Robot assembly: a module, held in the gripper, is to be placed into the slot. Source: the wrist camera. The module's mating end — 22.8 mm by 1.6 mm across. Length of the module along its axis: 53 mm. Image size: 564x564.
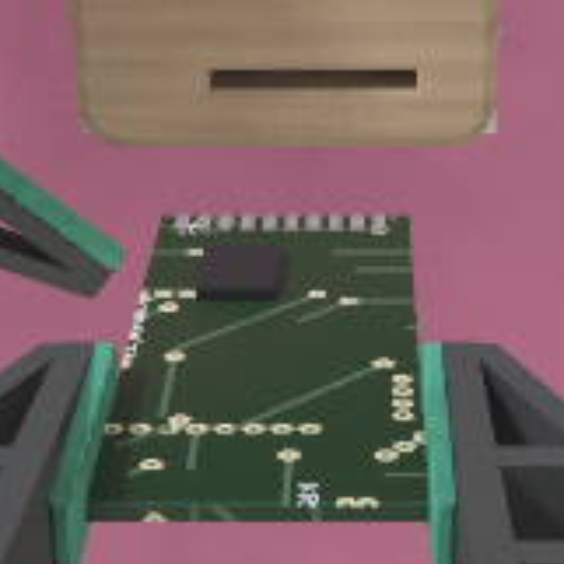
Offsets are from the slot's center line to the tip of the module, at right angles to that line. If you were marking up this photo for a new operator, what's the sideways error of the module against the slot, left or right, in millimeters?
Left, 1 mm
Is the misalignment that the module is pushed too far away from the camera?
Yes
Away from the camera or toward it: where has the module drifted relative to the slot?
Away from it
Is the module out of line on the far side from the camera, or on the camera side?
On the far side from the camera, 1 mm.
